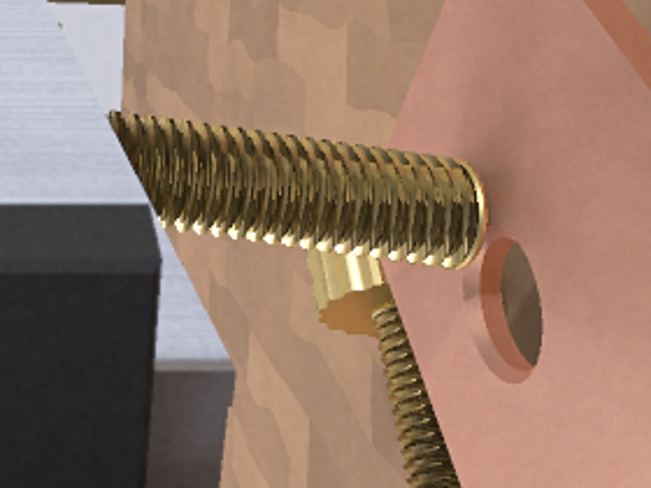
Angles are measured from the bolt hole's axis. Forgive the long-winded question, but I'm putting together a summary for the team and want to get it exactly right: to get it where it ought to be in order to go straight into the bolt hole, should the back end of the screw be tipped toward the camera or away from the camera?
Away
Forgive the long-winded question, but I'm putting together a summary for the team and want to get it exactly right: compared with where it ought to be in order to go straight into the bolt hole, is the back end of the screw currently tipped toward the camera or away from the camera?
Toward
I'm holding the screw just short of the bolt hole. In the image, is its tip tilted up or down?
Down
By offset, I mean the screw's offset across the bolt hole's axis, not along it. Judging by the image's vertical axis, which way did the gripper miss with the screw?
Up
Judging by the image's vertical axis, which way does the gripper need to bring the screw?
Down
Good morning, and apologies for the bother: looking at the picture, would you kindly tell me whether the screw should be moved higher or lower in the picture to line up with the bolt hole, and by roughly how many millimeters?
Lower, by 14 mm
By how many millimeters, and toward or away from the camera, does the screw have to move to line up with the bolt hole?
8 mm toward the camera.
